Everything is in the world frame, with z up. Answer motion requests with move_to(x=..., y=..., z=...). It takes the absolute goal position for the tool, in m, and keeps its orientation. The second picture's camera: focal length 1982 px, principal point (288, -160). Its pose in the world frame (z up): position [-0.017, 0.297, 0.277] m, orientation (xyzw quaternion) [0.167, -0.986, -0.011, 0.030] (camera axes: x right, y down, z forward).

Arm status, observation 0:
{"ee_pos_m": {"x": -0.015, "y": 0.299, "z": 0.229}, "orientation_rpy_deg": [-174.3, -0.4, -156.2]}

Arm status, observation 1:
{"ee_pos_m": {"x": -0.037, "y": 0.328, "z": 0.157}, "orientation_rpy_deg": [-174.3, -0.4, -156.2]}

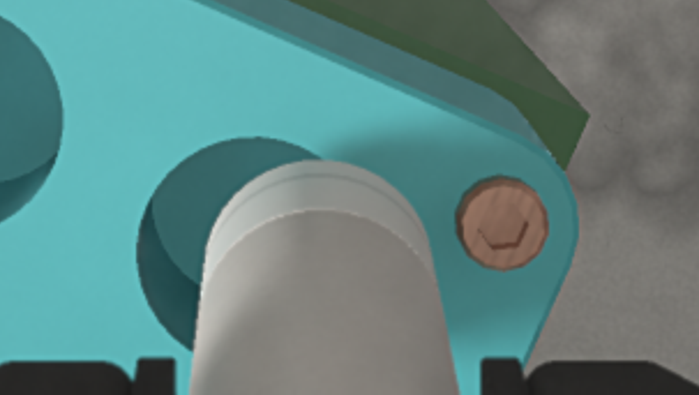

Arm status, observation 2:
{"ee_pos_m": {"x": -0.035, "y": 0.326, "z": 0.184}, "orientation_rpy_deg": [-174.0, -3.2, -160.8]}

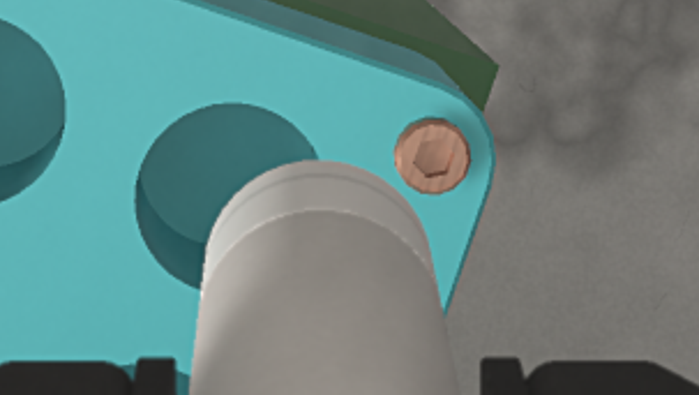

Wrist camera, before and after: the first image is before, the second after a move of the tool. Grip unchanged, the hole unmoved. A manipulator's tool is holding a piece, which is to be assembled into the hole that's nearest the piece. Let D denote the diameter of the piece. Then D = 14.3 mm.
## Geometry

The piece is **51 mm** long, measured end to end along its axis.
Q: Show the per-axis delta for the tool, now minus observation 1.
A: {"x": 0.002, "y": -0.002, "z": 0.027}
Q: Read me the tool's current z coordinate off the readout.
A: 0.184 m
